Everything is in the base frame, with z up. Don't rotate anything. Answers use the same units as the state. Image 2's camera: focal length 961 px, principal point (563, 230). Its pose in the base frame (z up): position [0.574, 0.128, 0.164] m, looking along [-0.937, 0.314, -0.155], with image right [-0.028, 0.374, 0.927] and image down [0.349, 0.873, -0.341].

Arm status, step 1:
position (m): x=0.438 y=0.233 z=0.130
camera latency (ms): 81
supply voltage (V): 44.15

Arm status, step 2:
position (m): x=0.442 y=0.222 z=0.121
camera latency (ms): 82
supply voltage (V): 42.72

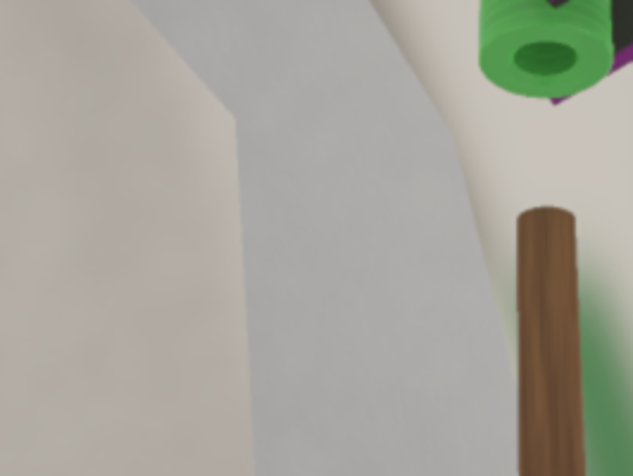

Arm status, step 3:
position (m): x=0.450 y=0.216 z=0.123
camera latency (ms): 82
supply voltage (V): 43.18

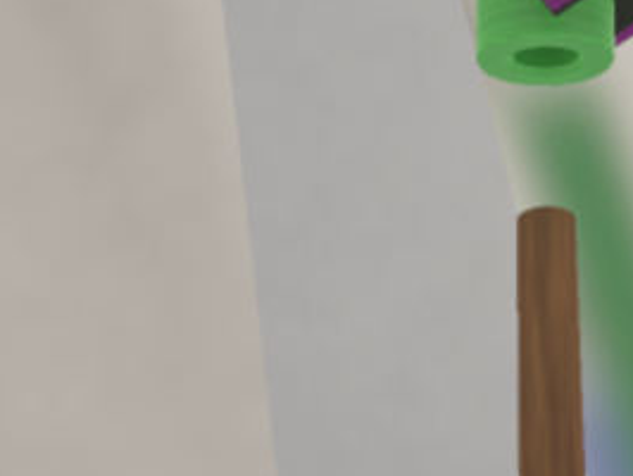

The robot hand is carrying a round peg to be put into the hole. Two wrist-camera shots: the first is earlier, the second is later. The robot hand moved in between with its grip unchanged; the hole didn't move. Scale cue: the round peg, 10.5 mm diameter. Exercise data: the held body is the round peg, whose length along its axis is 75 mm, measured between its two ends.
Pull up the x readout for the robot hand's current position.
0.450 m
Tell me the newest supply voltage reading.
43.18 V
